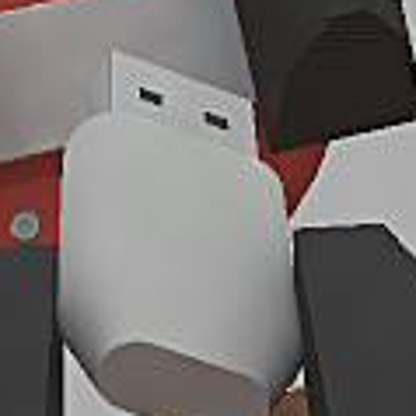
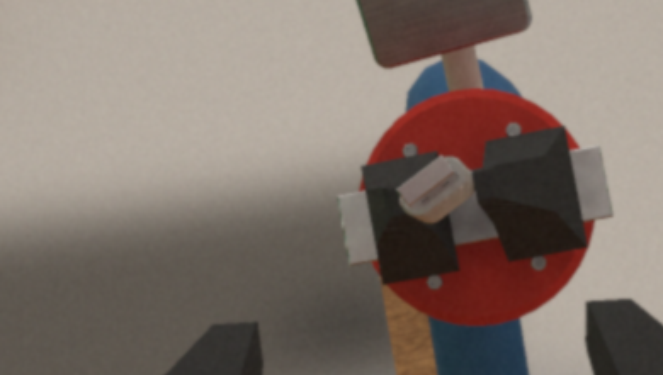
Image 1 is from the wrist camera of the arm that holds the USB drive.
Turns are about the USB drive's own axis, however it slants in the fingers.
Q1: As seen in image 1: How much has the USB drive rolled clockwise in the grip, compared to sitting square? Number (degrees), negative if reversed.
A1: 26
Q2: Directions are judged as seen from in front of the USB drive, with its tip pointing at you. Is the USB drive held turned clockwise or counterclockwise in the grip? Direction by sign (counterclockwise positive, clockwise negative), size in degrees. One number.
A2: 26
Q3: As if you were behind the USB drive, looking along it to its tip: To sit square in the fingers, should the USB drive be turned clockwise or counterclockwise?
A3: Counterclockwise
